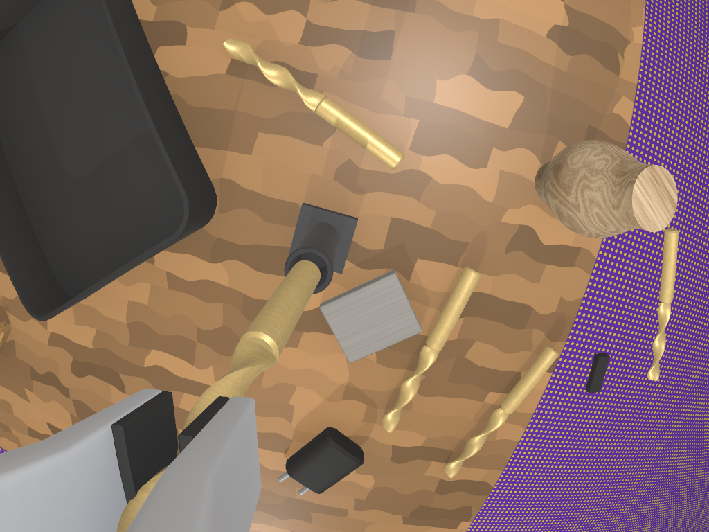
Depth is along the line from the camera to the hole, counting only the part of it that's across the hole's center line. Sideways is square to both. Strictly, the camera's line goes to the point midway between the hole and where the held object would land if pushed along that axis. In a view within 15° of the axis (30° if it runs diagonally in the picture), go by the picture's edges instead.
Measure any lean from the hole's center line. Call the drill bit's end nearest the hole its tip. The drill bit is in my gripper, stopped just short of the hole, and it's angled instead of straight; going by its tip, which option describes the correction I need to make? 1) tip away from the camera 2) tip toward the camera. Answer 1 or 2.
1

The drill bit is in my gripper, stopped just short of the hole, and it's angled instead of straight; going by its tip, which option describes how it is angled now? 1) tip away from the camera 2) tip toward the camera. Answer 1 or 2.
2

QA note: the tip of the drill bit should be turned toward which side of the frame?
Left

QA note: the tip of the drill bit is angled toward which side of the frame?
Right

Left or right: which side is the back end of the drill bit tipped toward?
Left

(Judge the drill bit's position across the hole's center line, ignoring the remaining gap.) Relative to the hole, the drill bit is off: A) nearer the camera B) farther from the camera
A

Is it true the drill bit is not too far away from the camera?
Yes

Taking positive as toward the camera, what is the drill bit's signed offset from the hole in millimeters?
+0.6 mm
